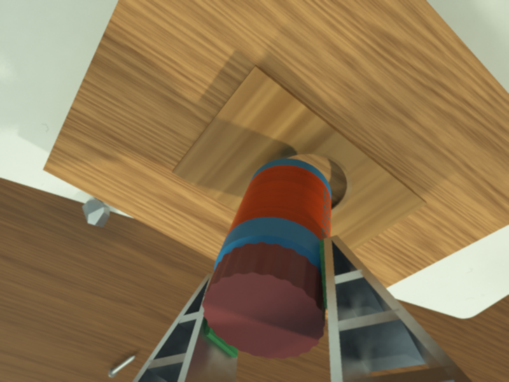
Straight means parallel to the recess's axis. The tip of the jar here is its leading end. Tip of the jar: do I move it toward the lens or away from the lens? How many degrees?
Toward the lens, 10°

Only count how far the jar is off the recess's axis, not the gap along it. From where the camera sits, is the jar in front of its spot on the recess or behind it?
in front

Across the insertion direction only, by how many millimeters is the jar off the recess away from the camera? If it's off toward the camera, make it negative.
-6.5 mm

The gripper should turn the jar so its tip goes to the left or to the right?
So the tip goes to the left.

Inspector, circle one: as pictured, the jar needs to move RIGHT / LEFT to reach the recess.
Right

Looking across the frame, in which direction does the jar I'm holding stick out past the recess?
To the left.

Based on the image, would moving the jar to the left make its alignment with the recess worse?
Yes
